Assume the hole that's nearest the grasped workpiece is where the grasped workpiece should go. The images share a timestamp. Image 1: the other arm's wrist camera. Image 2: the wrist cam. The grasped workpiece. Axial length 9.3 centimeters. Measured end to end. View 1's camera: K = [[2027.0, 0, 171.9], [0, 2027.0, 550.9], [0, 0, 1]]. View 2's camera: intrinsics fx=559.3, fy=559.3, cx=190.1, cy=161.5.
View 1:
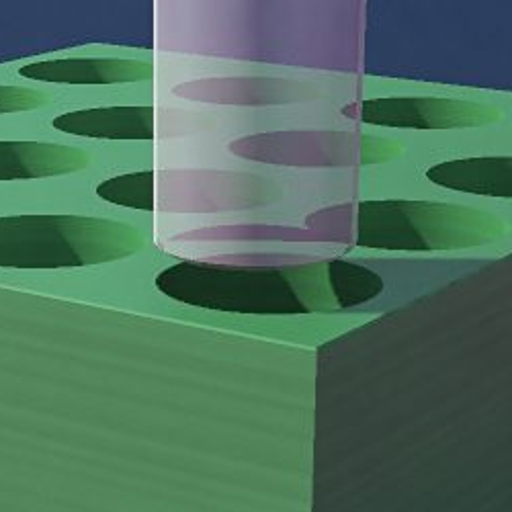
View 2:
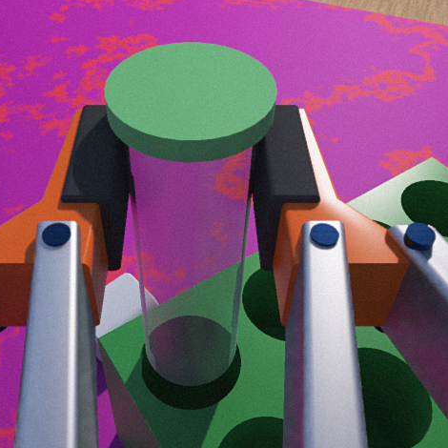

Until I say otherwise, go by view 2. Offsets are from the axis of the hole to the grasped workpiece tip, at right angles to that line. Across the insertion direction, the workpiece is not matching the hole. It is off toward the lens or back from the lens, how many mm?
Back from the lens, 2 mm.
